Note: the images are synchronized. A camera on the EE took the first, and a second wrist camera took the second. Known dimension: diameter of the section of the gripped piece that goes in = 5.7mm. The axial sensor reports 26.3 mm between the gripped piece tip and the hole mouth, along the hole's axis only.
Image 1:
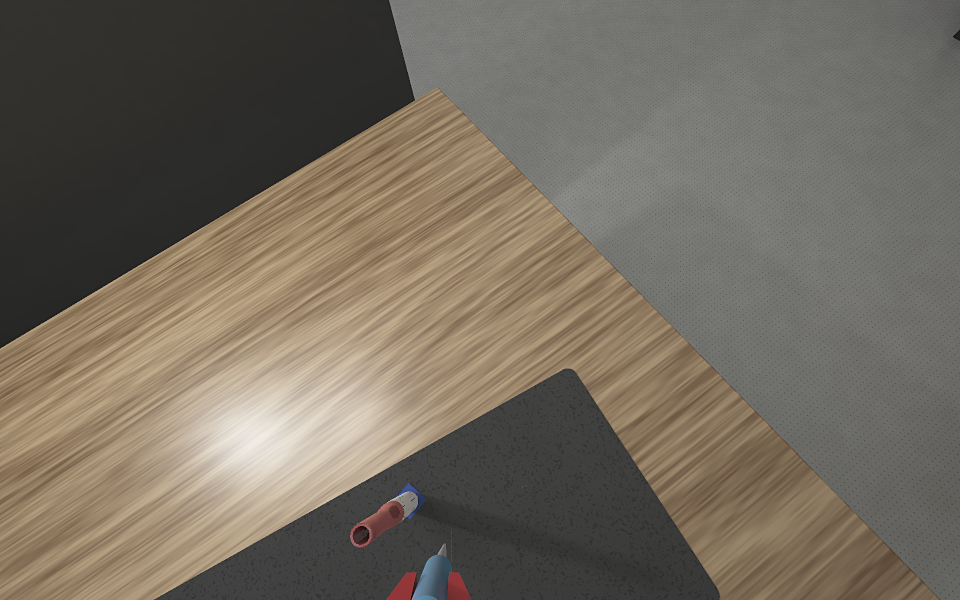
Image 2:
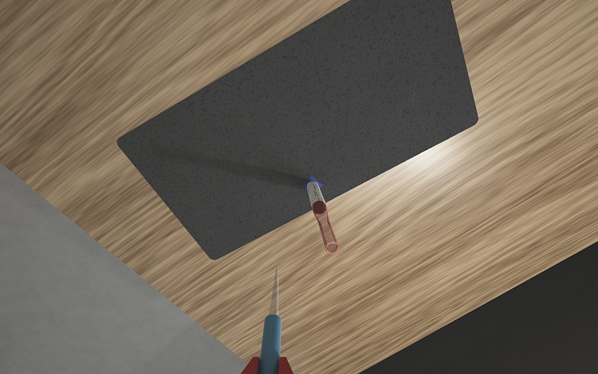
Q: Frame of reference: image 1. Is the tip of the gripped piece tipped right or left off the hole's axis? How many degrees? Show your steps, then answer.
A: Tip at [444, 544]
50 mm back along its center line: [437, 572]
If it were straight, that would be at [434, 574]
The difference has a component of 3.4 px right
At about 3.06 px/mm, that's 3.4 / 3.06 = 1.1 mm
Its tail end leans asin(1.1 / 50) = 1° that way, so its tip points left
So: Left, 1°
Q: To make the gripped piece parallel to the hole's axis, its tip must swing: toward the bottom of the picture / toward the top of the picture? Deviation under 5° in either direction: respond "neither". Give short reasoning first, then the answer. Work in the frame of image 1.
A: Tip at [444, 544]
50 mm back along its center line: [437, 572]
If it were straight, that would be at [434, 574]
The difference has a component of 2.6 px toward the top of the picture
At about 3.48 px/mm, that's 2.6 / 3.48 = 0.7 mm
Its tail end leans asin(0.7 / 50) = 1° that way, so its tip points toward the bottom of the picture
So: neither
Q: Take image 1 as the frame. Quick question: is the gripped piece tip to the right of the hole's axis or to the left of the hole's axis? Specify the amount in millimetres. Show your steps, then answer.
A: Tip at [444, 544], hole at [361, 535]
Gap along the axis ≈ 26.3 mm
Pushed straight in, it lands at [448, 534]
Its miss has a component of 87.3 px right
Scale that way ≈ 2.04 px/mm
Offset = 87.3 / 2.04 = 42.8 mm
So: Right, 42.8 mm
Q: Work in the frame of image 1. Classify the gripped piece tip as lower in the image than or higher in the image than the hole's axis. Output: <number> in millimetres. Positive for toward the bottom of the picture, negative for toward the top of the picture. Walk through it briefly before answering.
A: Tip at [444, 544], hole at [361, 535]
Gap along the axis ≈ 26.3 mm
Pushed straight in, it lands at [448, 534]
Its miss has a component of 1.4 px toward the top of the picture
Scale that way ≈ 2.27 px/mm
Offset = 1.4 / 2.27 = 0.6 mm
So: -0.6
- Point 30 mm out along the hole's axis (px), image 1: [343, 547]
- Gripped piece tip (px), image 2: [277, 268]
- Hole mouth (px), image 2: [332, 248]
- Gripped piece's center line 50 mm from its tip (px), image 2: [272, 325]
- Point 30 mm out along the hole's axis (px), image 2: [339, 270]
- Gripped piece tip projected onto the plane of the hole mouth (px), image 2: [277, 249]
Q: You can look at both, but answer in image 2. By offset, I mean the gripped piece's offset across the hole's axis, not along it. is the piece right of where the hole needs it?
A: no
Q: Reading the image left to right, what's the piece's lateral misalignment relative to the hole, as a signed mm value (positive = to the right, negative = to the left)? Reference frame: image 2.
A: -42.5 mm
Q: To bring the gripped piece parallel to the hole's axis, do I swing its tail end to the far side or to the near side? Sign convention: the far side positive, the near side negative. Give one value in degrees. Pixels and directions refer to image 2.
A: -1
